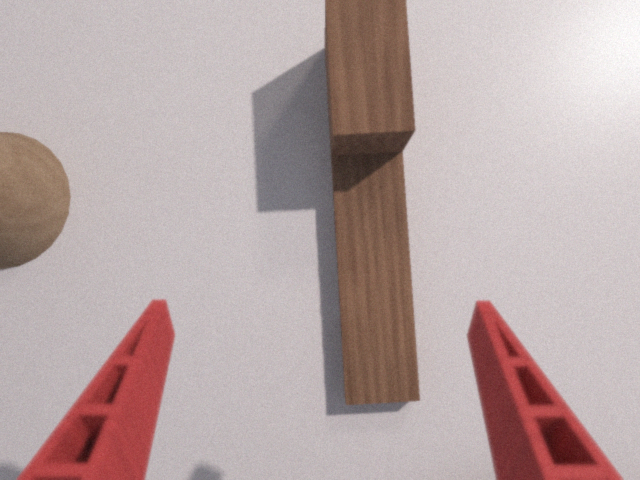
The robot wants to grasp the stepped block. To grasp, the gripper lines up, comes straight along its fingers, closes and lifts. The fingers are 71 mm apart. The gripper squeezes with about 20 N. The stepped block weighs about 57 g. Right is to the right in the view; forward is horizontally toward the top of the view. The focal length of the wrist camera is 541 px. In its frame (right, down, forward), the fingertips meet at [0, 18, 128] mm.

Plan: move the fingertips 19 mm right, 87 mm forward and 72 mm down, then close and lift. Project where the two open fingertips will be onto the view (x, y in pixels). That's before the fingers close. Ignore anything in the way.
[277, 77] and [462, 77]

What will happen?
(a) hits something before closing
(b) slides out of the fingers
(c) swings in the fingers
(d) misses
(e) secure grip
e

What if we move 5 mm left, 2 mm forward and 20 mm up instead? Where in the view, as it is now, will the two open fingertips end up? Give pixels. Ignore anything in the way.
[120, 315] and [475, 316]

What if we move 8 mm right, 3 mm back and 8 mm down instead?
[211, 328] and [495, 329]

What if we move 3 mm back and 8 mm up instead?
[160, 331] and [481, 332]
